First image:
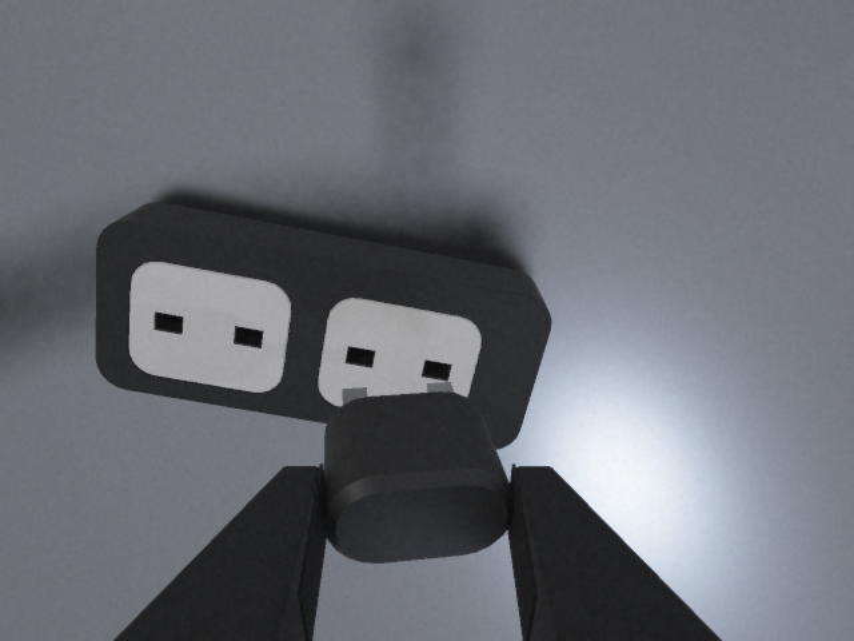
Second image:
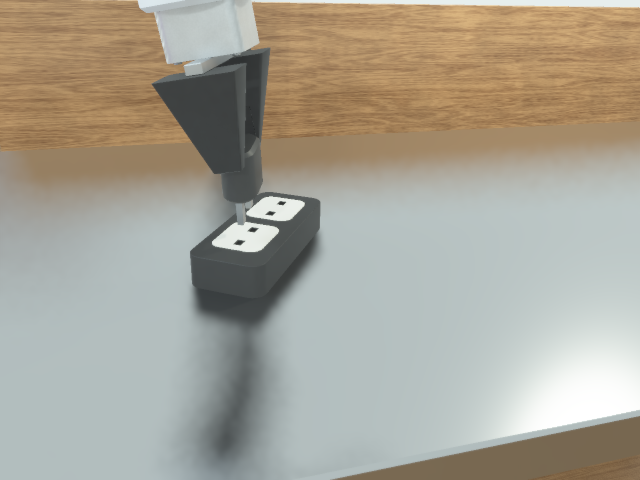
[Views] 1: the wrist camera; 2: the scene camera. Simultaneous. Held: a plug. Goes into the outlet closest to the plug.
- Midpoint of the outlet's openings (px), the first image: [398, 363]
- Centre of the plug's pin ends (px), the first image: [396, 391]
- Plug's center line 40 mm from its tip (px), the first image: [416, 491]
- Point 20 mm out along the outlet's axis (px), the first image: [396, 399]
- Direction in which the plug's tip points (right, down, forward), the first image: [-0.13, -0.40, 0.91]
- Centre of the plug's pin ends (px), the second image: [245, 214]
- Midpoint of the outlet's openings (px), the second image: [246, 235]
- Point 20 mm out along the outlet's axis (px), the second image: [245, 207]
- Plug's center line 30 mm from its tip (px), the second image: [242, 173]
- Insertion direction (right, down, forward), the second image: [-0.03, 0.91, 0.42]
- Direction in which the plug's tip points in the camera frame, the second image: [0.01, 0.85, 0.53]
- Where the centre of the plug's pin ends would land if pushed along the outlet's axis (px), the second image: [246, 235]
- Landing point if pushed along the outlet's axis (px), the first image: [398, 364]
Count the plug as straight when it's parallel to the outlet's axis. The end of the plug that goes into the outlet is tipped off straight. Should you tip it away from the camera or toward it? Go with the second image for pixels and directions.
toward
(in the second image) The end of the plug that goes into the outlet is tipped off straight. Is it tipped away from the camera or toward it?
away
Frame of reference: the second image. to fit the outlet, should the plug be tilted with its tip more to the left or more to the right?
left
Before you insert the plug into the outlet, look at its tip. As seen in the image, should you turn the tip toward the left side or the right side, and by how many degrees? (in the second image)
The left side, 3 degrees
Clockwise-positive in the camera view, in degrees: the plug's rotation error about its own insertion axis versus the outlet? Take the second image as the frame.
-11°
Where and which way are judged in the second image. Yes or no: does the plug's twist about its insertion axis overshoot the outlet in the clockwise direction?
No
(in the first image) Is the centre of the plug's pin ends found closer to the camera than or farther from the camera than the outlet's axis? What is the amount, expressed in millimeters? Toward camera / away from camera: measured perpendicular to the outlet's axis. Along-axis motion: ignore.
Farther, 0.1 mm
